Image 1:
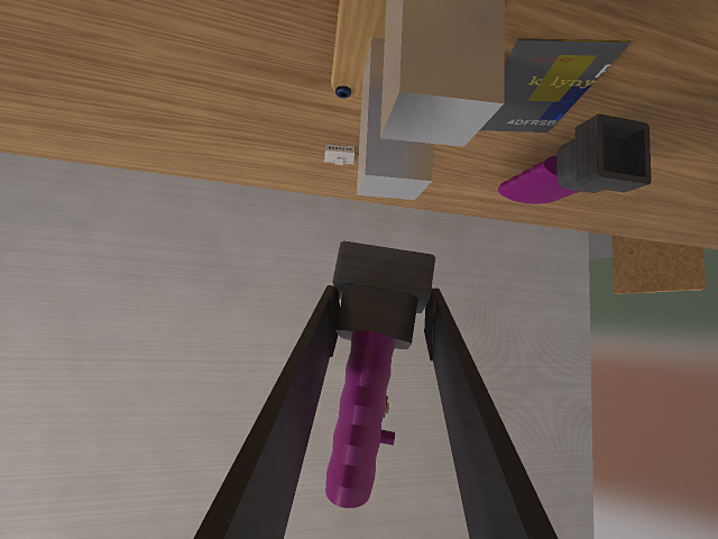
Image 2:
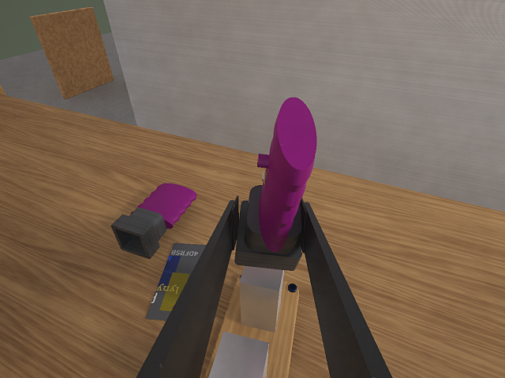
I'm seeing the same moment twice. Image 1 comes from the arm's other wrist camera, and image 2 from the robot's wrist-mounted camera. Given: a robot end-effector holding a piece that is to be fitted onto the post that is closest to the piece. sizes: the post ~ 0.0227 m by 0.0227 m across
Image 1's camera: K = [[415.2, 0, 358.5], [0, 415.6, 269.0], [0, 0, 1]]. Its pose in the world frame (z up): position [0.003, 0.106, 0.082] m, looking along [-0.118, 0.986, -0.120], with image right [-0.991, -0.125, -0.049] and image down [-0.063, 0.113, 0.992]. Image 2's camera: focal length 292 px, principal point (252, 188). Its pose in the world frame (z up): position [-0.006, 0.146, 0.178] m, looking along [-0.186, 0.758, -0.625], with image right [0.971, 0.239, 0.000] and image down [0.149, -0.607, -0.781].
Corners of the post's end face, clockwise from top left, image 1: (365, 174), (432, 181), (414, 199), (356, 195)
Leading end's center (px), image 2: (265, 241)
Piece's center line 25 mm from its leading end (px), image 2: (273, 212)
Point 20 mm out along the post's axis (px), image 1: (389, 243)
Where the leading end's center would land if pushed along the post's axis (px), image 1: (389, 186)

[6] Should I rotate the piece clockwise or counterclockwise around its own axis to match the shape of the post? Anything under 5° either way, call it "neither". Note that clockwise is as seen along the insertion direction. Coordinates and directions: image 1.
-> Clockwise

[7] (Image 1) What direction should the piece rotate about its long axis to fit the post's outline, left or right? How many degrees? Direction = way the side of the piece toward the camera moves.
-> Right, 11°
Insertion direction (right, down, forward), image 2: [0.00, 0.78, 0.62]
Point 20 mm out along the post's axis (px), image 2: (264, 247)
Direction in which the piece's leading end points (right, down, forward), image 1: [0.18, -0.95, 0.27]
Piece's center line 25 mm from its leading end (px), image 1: (374, 333)
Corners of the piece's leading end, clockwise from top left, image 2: (239, 214), (293, 221), (296, 271), (233, 265)
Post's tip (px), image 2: (263, 269)
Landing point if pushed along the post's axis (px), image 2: (264, 272)

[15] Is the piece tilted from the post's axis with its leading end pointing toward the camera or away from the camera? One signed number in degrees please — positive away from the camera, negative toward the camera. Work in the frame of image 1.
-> 9

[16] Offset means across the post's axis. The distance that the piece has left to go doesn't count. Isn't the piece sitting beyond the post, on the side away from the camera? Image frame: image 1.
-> No

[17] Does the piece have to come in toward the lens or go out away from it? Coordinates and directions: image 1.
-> out
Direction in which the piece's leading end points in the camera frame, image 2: [-0.11, 0.66, 0.74]
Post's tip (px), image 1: (392, 188)
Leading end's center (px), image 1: (386, 261)

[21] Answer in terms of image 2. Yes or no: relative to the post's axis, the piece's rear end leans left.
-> No

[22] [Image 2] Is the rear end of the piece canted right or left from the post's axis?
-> Right
